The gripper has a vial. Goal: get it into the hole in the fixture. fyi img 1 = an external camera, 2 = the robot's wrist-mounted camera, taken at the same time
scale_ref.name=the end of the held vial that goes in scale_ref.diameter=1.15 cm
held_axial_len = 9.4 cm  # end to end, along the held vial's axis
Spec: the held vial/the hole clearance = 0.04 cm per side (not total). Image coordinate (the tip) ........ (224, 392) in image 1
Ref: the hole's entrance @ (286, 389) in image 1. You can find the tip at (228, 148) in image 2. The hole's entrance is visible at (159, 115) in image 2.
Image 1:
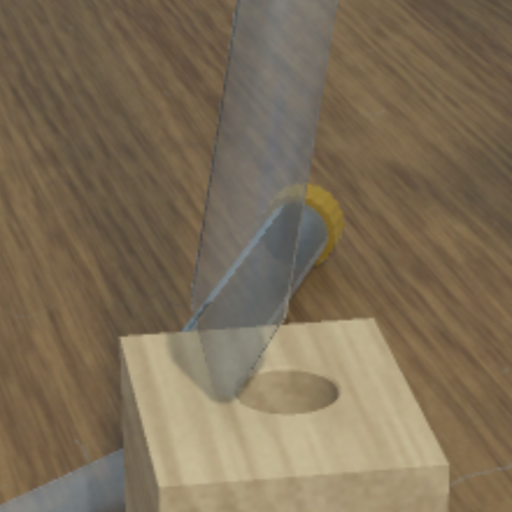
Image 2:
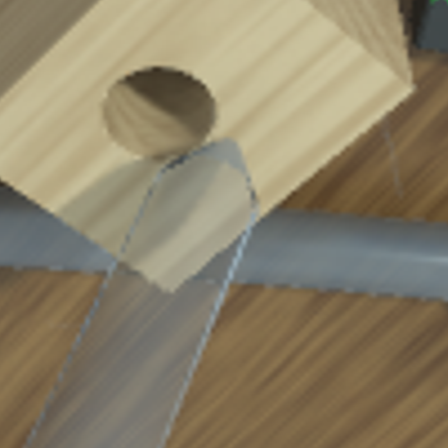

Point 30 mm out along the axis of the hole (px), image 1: (285, 154)
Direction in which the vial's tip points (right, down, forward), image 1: [-0.14, 0.98, 0.16]
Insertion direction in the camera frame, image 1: [0.03, 0.94, 0.34]
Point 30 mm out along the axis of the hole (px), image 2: (154, 284)
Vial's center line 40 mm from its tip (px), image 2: (125, 377)
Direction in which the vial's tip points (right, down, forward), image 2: [0.25, -0.73, 0.64]
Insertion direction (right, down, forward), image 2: [0.00, -0.76, 0.65]
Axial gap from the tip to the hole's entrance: 1.6 mm
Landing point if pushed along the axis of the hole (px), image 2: (228, 140)
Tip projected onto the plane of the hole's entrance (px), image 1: (224, 404)

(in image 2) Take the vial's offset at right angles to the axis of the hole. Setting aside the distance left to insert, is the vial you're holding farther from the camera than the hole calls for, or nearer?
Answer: Farther

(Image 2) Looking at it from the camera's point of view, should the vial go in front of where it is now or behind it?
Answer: front

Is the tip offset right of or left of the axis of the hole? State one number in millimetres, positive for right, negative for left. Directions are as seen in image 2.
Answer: 7.6

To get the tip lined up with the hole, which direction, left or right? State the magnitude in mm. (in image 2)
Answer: Left, 7.6 mm

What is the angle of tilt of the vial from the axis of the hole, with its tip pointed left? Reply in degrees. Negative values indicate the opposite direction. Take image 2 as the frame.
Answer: -15

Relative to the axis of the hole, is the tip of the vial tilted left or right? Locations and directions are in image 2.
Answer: Right

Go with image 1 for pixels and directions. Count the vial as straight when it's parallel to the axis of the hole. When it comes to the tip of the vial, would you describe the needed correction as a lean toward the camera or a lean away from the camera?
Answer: Away

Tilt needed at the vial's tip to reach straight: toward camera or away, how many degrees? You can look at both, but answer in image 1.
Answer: Away, 11°
